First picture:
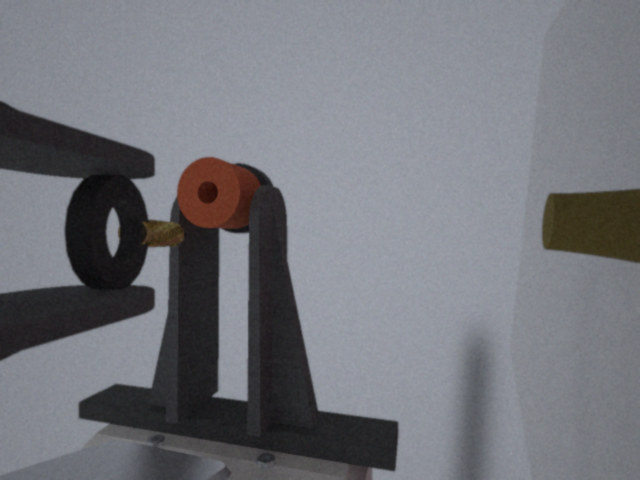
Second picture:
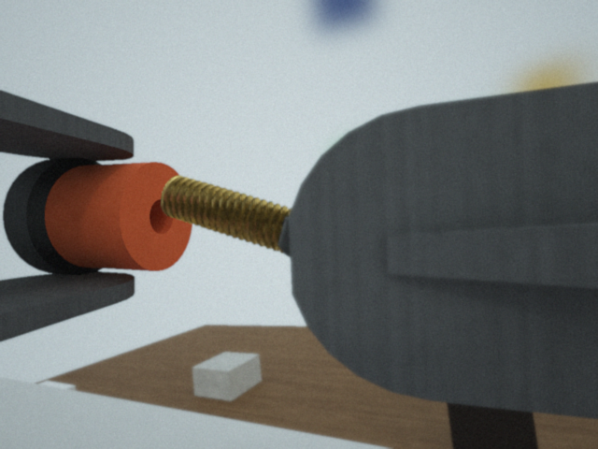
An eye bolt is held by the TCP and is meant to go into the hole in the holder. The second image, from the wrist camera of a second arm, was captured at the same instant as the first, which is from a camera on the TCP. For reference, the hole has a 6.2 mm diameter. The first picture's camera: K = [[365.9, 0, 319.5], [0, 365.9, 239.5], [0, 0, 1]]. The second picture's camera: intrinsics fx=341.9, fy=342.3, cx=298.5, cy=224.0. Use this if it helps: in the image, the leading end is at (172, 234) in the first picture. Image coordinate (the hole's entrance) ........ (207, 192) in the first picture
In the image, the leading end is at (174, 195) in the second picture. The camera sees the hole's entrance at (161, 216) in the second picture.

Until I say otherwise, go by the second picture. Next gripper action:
Tilt the eye bolt's back end 16 deg up in the image, pivoting on its leading end. Shift the eye bolt 3 mm down in the image and 11 mm away from the camera. Then push it straight in.
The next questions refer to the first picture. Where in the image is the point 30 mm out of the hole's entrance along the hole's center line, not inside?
(121, 174)
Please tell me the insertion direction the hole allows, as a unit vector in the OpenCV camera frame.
[0.25, -0.01, 0.97]
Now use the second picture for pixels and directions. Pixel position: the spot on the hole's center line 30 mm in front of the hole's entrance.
(328, 217)
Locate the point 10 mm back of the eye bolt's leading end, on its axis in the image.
(239, 215)
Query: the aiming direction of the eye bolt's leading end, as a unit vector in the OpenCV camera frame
[-0.93, -0.28, 0.25]
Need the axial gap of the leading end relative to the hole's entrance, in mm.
11
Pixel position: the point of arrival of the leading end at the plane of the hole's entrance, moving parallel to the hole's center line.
(109, 196)
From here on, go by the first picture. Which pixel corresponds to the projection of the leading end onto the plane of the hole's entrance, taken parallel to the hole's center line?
(198, 234)
